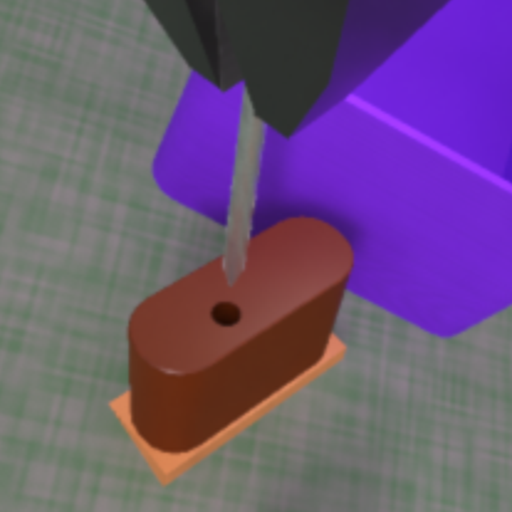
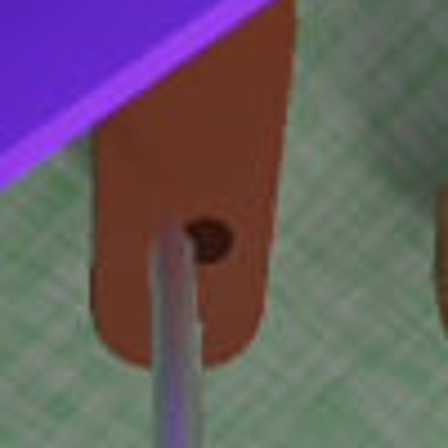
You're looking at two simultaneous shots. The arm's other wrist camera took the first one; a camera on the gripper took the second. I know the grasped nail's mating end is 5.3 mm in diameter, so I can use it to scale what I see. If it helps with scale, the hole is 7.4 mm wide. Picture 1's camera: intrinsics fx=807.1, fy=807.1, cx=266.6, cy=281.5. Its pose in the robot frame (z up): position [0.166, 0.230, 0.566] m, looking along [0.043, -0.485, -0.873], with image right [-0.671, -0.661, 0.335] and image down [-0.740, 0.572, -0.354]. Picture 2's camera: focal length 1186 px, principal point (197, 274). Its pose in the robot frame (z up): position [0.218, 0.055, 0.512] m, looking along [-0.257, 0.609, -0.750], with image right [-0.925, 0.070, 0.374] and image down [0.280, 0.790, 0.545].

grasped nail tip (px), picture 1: (230, 285)
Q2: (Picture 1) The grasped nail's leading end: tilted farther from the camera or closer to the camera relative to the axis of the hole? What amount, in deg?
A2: 0.0 degrees
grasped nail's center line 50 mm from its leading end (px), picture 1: (252, 128)
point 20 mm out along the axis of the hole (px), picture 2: (211, 333)
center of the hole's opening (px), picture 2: (205, 241)
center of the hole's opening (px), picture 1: (226, 313)
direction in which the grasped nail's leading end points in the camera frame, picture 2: [-0.03, -0.57, 0.82]
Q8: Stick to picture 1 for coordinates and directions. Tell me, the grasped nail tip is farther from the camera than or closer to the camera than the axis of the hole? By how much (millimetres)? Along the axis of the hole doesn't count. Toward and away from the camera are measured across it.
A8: farther, 7.0 mm
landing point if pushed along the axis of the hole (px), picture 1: (229, 291)
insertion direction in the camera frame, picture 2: [-0.03, -0.57, 0.82]
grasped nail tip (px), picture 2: (171, 216)
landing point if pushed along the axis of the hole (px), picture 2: (171, 207)
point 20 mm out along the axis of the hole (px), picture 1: (233, 260)
